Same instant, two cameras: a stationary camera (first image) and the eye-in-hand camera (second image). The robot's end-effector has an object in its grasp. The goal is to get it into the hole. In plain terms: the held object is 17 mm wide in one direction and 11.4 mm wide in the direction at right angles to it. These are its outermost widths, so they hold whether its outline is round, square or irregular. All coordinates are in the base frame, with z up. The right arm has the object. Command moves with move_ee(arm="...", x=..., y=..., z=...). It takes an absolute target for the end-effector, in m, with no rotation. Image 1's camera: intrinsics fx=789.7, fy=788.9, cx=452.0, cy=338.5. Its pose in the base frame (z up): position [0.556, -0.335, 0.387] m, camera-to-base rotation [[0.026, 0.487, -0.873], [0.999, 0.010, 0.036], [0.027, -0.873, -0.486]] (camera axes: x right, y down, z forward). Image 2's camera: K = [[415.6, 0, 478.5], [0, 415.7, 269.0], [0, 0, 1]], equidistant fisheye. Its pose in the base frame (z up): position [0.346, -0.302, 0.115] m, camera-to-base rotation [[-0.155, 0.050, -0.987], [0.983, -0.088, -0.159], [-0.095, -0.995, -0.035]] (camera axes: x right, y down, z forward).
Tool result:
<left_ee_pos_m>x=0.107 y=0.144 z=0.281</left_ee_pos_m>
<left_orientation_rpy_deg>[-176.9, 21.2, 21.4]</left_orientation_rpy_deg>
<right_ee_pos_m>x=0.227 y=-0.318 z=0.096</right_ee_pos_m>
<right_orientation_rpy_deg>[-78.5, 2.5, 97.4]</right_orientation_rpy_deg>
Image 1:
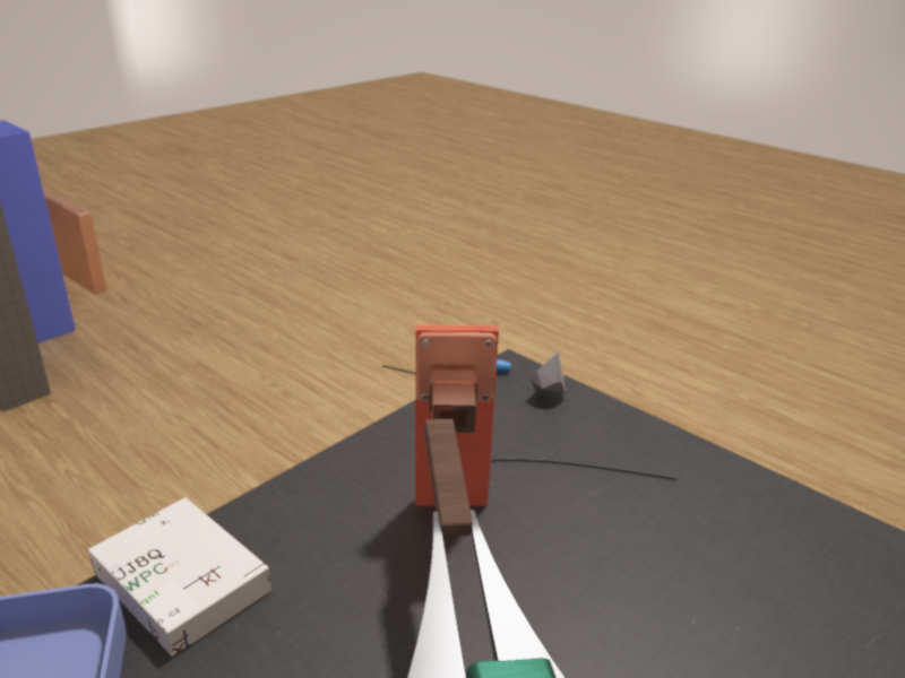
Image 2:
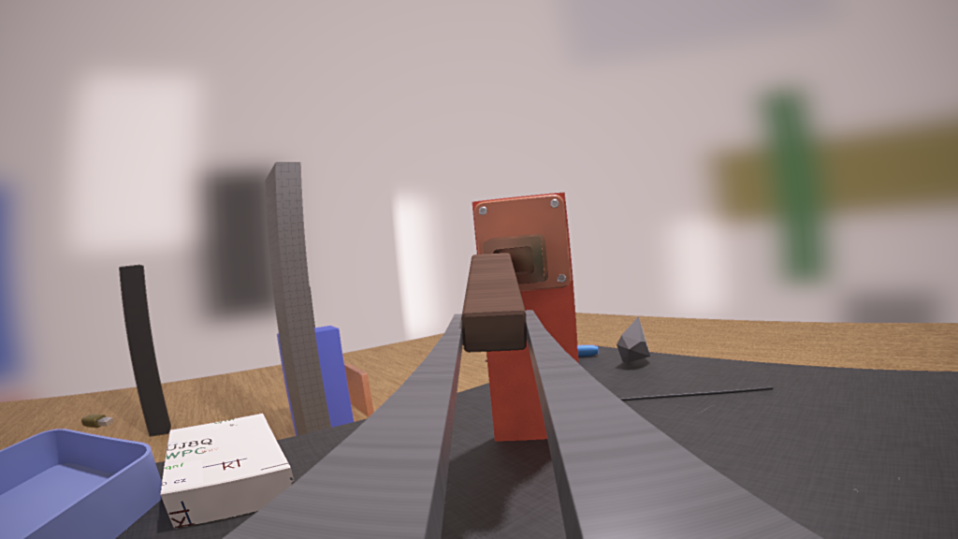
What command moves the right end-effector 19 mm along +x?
move_ee(arm="right", x=0.246, y=-0.318, z=0.096)

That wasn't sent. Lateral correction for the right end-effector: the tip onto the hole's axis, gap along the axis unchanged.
move_ee(arm="right", x=0.227, y=-0.308, z=0.097)
